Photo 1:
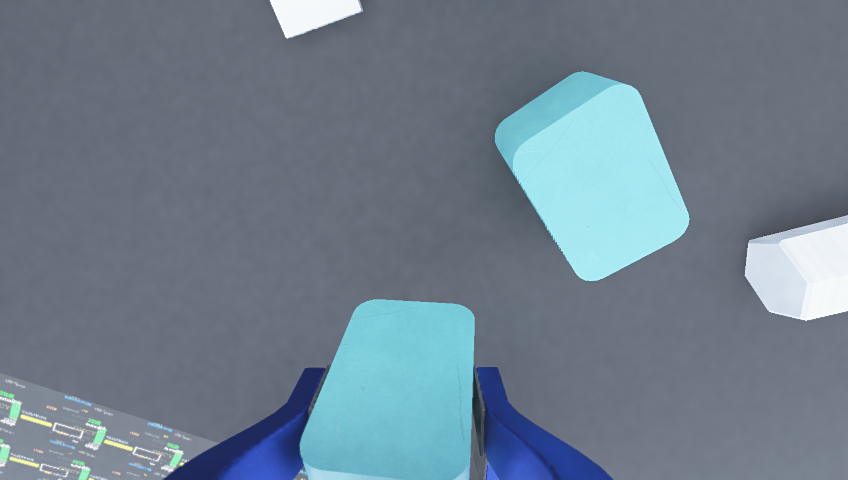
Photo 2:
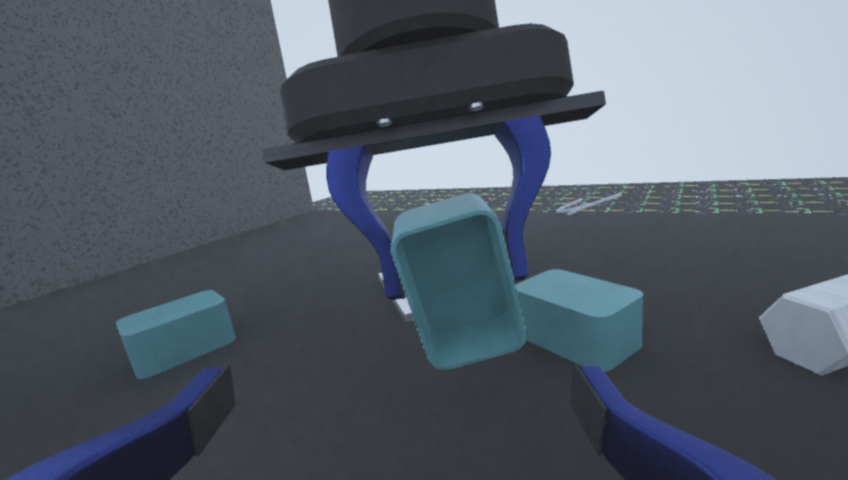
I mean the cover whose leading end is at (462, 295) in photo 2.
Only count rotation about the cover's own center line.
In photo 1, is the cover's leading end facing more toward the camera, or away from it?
away
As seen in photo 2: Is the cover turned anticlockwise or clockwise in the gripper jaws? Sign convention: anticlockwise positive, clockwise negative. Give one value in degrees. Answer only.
+7
